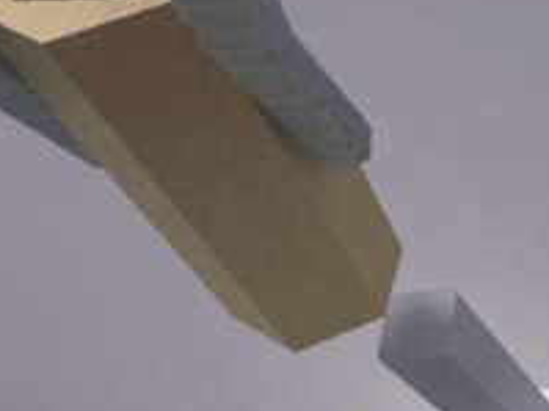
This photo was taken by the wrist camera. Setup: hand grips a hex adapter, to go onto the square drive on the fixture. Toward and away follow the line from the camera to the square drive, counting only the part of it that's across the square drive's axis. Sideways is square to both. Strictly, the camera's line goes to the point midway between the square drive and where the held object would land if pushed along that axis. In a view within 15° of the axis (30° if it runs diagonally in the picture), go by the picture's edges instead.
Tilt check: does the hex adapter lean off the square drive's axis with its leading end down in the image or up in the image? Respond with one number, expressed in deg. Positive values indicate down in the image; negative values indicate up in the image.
+12
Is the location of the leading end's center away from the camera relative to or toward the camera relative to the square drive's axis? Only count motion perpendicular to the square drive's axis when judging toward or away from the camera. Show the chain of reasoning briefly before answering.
Leading end at x=320, y=283, square drive at x=416, y=324
Gap along the axis ≈ 13.1 mm
Pushed straight on, it lands at x=371, y=329
Its miss has a component of 28.1 px away from the camera
Scale that way ≈ 4.71 px/mm
Offset = 28.1 / 4.71 = 6.0 mm
Answer: Away
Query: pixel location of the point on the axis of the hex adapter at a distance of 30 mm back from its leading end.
x=191, y=94
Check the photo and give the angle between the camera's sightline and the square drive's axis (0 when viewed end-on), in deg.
44°
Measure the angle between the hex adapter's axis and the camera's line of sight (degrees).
51°
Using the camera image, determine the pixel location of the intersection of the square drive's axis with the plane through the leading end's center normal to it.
x=369, y=277
